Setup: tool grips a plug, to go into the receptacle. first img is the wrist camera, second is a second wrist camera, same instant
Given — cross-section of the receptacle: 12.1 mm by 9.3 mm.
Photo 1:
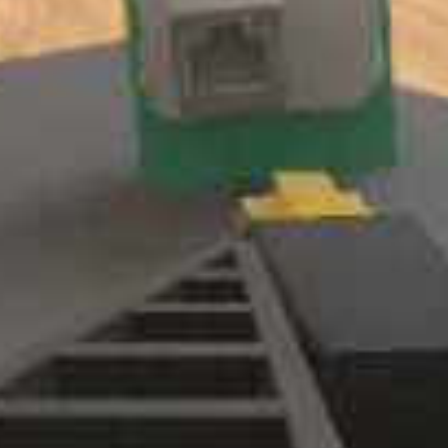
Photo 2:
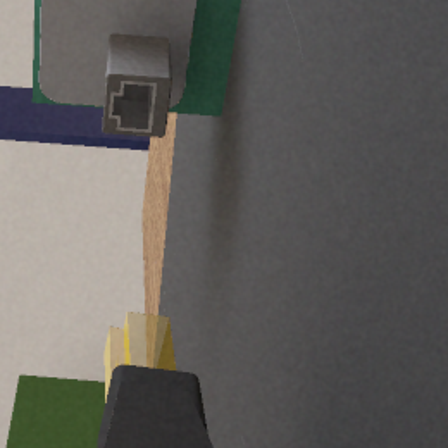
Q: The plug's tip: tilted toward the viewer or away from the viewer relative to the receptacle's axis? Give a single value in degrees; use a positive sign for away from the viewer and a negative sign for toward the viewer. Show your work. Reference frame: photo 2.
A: Tip at (141, 342)
10 mm back along its center line: (144, 385)
If it were straight, that would be at (141, 390)
The difference has a component of 4.5 px toward the viewer
At about 4.7 px/mm, that's 4.5 / 4.7 = 1.0 mm
Its back end leans asin(1.0 / 10) = 6° that way, so its tip points away from the viewer
So: +6

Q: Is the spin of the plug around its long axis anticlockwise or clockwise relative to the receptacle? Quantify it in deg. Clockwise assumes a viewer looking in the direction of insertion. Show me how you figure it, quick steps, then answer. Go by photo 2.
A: Across its tip, its midline runs from (113, 338) to (168, 346)
Matched to the receptacle, that would run from (113, 340) to (169, 344)
So it's rolled about 5° clockwise
So: 5° clockwise

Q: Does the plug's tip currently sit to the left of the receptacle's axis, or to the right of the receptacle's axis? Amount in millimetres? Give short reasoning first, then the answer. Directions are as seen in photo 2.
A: Tip at (141, 342), receptacle at (136, 107)
Gap along the axis ≈ 85.4 mm
Pushed straight in, it lands at (140, 95)
Its miss has a component of 4.0 px to the right
Scale that way ≈ 4.09 px/mm
Offset = 4.0 / 4.09 = 1.0 mm
So: 1.0 mm right

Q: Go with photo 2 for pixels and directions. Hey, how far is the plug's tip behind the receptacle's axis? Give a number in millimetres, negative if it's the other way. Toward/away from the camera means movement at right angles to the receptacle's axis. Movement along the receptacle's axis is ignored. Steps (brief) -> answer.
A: Tip at (141, 342), receptacle at (136, 107)
Gap along the axis ≈ 85.4 mm
Pushed straight in, it lands at (140, 95)
Its miss has a component of 11.8 px toward the viewer
Scale that way ≈ 3.65 px/mm
Offset = 11.8 / 3.65 = 3.2 mm
So: -3.2
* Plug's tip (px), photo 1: (298, 227)
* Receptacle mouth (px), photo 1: (229, 62)
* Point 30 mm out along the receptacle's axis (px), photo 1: (238, 104)
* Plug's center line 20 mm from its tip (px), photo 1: (339, 297)
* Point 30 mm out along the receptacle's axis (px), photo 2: (136, 172)
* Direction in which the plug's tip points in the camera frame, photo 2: [0.03, -0.49, 0.87]
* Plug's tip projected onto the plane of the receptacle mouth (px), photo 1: (252, 64)
